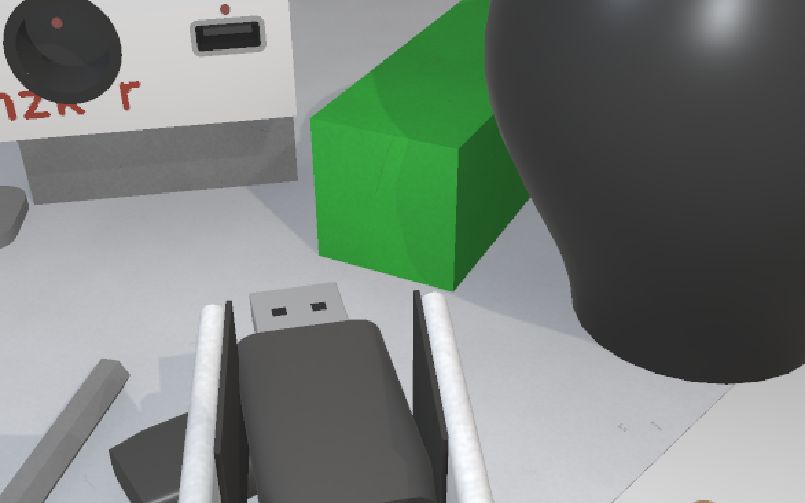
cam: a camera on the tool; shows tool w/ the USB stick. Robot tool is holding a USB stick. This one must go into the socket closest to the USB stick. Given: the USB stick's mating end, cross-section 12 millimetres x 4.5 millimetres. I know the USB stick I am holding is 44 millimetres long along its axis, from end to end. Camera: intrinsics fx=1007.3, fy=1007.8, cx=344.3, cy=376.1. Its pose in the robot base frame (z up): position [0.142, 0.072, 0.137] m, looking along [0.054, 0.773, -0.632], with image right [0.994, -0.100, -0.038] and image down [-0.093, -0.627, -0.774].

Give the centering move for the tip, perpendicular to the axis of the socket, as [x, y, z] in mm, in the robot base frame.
[-5.8, -0.1, 5.9]
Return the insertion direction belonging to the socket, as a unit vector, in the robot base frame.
[-0.02, 1.00, 0.00]
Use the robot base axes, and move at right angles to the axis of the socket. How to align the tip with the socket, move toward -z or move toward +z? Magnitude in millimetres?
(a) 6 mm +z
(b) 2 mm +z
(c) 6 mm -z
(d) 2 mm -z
a
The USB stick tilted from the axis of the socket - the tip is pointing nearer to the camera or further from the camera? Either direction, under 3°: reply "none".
none
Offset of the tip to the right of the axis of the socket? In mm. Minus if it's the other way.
6
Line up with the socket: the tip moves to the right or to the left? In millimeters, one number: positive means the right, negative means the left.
-6
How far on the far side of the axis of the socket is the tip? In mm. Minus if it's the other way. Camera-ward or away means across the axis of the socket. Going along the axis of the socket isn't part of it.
6
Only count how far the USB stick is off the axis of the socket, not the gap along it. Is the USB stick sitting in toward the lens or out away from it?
out
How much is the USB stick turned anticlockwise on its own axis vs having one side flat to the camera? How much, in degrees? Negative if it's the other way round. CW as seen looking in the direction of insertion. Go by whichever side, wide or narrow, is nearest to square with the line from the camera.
-9
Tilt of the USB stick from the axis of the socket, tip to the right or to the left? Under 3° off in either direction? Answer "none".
left
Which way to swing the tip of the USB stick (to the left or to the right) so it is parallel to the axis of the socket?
right
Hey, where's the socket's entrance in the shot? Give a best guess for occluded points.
(228, 36)
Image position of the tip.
(293, 300)
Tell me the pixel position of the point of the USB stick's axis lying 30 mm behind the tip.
(333, 442)
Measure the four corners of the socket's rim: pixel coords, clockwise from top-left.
(194, 26), (258, 20), (261, 46), (198, 51)
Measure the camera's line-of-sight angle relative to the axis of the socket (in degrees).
20°
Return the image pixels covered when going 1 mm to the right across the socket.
5.1
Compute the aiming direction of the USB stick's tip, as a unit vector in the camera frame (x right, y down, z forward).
[-0.19, -0.60, 0.78]
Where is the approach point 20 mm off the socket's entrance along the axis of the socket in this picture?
(231, 76)
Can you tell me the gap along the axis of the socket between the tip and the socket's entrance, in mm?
85 mm
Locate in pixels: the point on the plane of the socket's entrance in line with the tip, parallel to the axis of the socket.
(260, 62)
